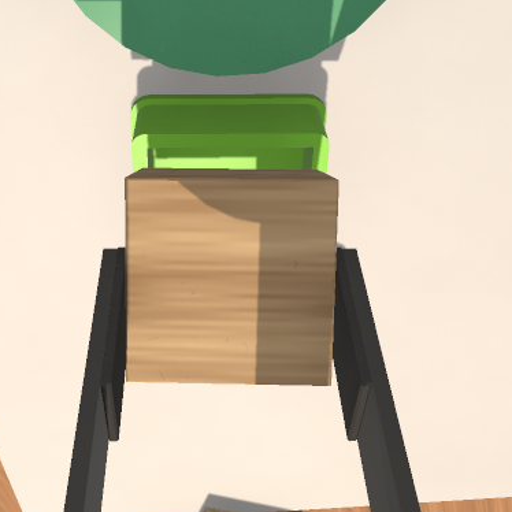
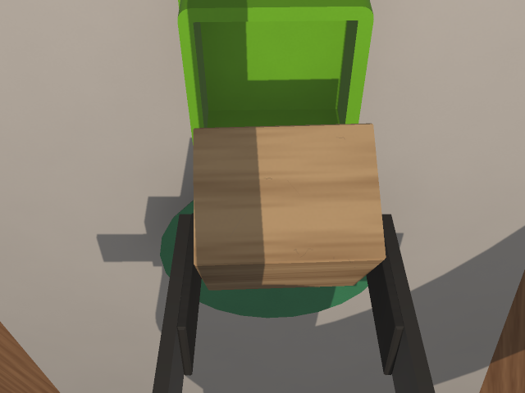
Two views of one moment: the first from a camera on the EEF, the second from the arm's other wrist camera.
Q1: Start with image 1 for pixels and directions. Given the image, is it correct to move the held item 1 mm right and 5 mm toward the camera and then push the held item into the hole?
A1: Not yet. That move goes the wrong way. Swing the held item's rear end 26° away from the camera, pivoting on its leading end. Shift the held item 1 mm right and 5 mm away from the camera. Then guide it straight in.
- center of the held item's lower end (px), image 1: (228, 254)
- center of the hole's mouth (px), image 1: (229, 217)
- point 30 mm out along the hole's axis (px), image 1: (232, 278)
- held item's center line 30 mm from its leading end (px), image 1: (229, 278)
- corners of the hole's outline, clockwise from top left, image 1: (146, 148), (313, 147), (301, 278), (154, 278)
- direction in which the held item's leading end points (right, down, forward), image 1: [0.03, -0.14, 0.99]
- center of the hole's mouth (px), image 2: (274, 88)
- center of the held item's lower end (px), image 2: (279, 156)
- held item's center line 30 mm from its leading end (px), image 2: (284, 255)
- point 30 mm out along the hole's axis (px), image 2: (277, 152)
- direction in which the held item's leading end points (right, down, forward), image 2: [-0.03, -0.96, 0.28]
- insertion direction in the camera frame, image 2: [-0.01, -0.74, 0.68]
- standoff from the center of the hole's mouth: 26 mm
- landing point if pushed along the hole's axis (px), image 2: (277, 101)
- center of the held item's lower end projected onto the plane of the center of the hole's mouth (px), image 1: (226, 202)
